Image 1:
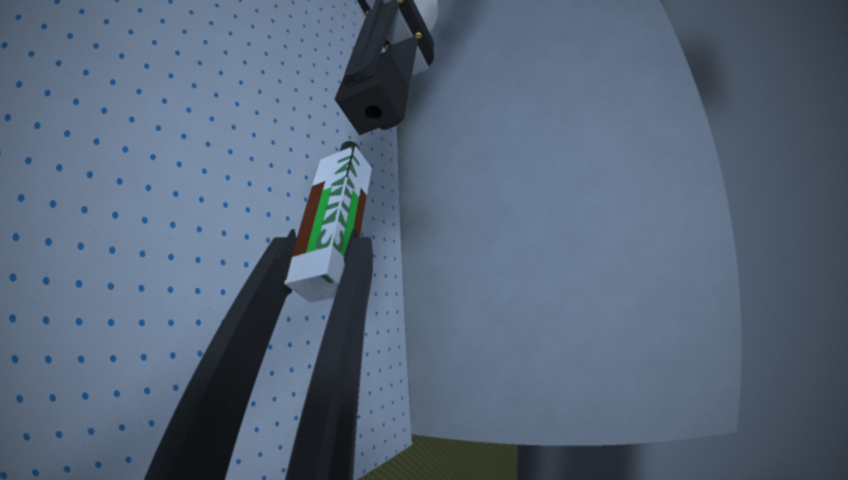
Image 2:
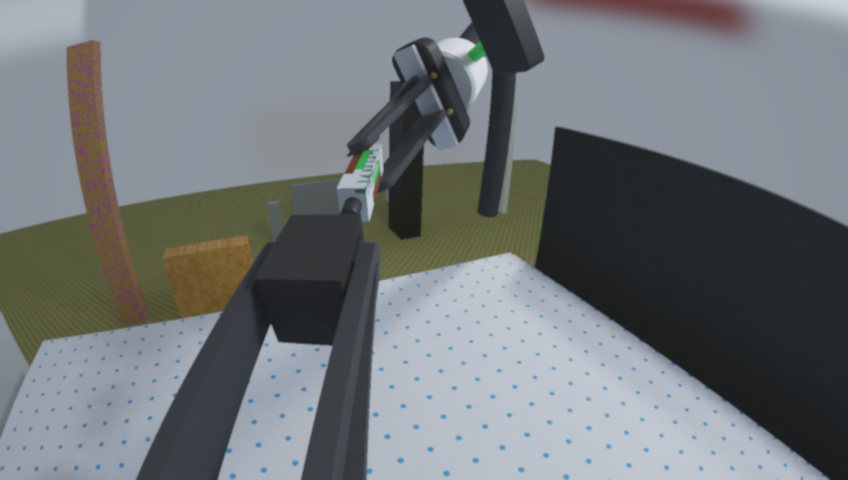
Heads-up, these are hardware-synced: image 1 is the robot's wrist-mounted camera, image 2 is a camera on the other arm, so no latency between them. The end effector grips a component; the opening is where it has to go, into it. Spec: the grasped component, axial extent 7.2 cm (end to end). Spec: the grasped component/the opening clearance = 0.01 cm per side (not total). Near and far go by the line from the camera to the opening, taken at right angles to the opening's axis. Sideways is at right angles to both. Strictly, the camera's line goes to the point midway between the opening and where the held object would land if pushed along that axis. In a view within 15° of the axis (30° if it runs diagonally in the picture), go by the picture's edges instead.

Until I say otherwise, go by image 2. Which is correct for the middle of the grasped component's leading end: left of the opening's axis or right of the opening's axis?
Right
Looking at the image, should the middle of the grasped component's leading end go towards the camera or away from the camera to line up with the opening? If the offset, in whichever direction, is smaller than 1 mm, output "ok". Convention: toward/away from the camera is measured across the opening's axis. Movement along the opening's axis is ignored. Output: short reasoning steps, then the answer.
Image 2: tip at (348, 216), opening at (325, 241)
Image 1: tip at (350, 148), opening at (373, 112)
Let g be the gap along the axis, d the offset away from image 2's camera, and s the offset to the right in image 2
s ≈ 5.4 mm
In image 2 it looks 14.3 mm out along the axis: 0.6 g - 0.8 d + 0.03 s = 14.3
In image 1 it looks 17.7 mm out along the axis: 0.56 g + 0.76 d - 0.35 s = 17.7
Solving: g = 29.2 mm, d = 4.2 mm
=> Towards
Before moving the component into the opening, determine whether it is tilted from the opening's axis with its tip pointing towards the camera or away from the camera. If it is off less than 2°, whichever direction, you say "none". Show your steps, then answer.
Tip at (348, 216)
50 mm back along its center line: (365, 172)
If it were straight, that would be at (365, 172)
The difference has a component of 0.0 px away from the camera
At about 1.62 px/mm, that's 0.0 / 1.62 = 0.0 mm
Its tail end leans asin(0.0 / 50) = 0° that way
=> none
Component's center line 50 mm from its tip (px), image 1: (328, 235)
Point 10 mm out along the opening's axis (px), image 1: (370, 123)
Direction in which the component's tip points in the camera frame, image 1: [0.02, -0.79, 0.61]
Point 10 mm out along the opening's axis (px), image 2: (330, 227)
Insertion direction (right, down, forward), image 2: [-0.01, 0.55, -0.83]
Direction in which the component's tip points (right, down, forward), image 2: [-0.01, 0.55, -0.83]
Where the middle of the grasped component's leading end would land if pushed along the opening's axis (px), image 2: (335, 255)
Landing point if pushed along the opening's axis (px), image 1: (359, 112)
